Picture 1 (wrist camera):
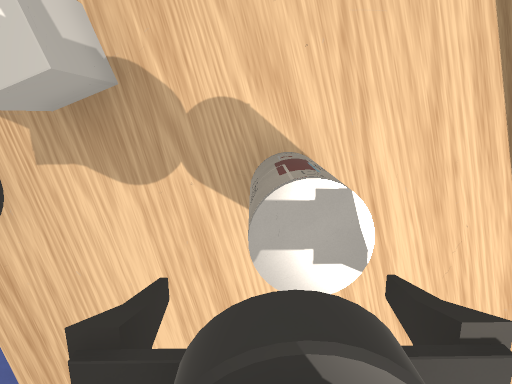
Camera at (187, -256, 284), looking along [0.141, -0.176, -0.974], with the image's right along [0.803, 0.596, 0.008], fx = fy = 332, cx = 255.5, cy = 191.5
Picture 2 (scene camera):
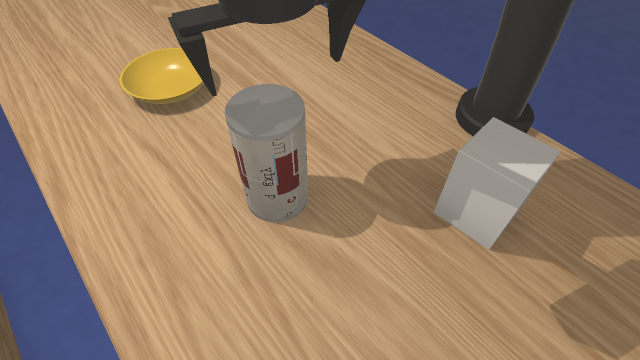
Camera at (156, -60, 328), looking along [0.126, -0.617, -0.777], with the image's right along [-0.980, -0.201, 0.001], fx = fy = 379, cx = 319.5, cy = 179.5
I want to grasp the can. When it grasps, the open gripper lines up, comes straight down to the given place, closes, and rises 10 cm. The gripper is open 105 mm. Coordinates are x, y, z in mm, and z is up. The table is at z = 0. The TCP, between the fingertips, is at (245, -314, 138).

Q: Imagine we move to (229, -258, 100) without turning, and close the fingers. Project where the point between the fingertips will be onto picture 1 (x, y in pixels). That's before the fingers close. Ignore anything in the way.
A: (310, 163)

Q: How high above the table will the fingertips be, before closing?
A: 100 mm

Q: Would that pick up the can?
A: No
